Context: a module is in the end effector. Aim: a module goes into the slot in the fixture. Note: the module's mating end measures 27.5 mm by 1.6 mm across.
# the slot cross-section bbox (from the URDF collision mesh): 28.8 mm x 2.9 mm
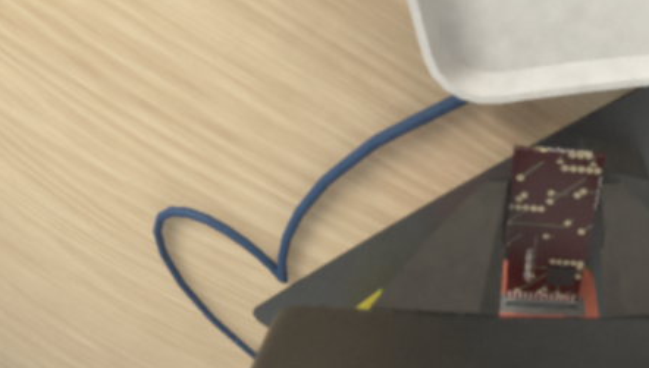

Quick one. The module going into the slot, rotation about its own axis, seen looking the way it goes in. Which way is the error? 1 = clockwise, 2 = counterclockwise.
1

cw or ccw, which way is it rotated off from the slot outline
cw

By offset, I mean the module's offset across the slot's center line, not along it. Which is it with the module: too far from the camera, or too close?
Too close to the camera, 2.4 mm.

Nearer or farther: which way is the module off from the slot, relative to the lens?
Nearer

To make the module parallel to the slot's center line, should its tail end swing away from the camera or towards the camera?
towards

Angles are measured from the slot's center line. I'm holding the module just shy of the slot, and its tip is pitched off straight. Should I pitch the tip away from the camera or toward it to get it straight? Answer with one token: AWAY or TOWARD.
AWAY

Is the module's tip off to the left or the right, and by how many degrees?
The right, 3°

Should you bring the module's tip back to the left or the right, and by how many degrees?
The left, 3°

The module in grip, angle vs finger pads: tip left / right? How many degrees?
left, 5°
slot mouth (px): [541, 304]
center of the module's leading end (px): [541, 298]
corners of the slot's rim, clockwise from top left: [505, 299], [577, 303], [577, 308], [505, 305]
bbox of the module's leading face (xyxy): [505, 294, 577, 302]
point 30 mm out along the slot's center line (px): [552, 255]
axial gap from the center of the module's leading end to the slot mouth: 6.9 mm
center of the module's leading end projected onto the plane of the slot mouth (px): [539, 309]
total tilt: 5°
